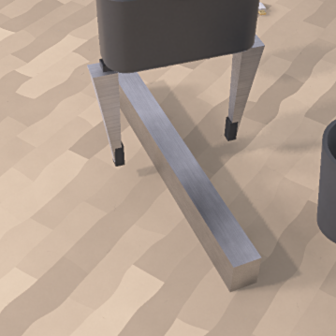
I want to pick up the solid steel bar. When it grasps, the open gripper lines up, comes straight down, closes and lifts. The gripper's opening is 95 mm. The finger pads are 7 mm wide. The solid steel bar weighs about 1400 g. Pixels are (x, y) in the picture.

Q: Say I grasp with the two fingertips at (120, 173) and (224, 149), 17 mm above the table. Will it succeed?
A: Yes
